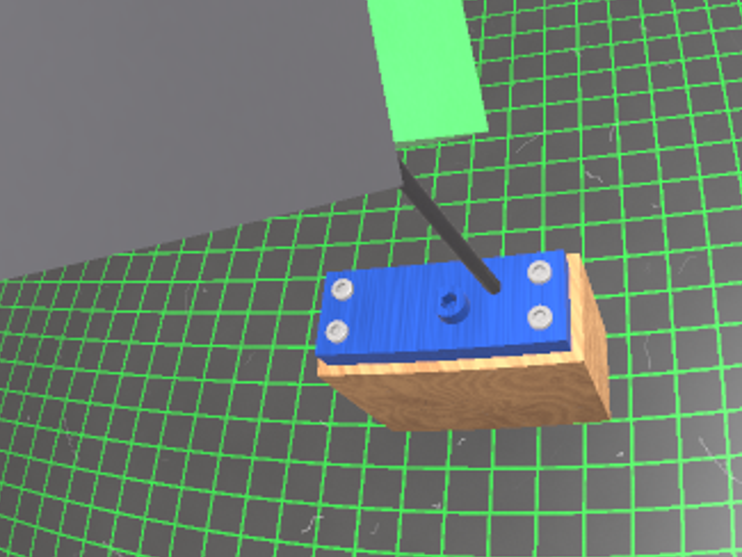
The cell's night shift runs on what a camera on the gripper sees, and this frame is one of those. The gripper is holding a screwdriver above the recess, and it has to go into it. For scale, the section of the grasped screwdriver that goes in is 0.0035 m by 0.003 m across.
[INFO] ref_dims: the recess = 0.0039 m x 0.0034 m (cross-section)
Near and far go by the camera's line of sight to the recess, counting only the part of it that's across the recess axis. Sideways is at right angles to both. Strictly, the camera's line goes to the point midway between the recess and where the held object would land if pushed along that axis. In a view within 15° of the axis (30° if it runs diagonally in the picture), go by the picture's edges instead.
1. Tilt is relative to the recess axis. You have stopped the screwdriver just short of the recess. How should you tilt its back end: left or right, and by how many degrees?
Right, 5°

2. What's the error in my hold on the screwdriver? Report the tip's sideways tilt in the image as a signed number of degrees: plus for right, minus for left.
5°

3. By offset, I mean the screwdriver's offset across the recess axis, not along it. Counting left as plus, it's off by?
-10.0 mm

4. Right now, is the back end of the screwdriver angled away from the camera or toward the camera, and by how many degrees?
Away from the camera, 4 degrees
